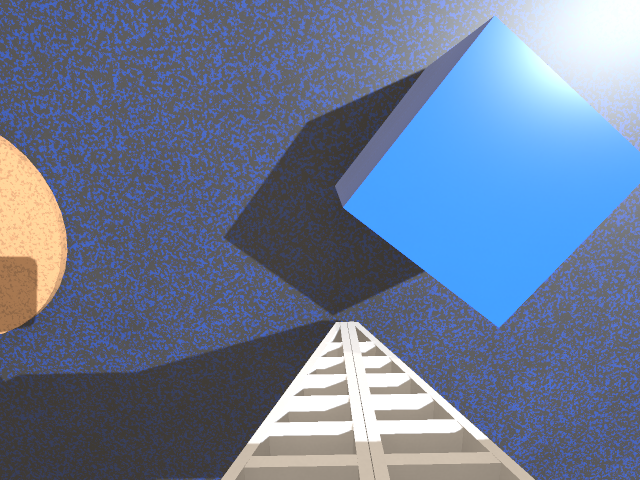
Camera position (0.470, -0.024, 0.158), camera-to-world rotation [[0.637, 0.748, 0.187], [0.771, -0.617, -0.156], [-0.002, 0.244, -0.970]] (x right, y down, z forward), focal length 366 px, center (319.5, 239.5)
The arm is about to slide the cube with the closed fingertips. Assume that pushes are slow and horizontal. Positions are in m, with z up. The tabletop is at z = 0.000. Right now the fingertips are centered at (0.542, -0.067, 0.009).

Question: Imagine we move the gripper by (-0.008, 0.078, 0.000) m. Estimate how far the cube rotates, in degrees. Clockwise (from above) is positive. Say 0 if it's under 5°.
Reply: -45
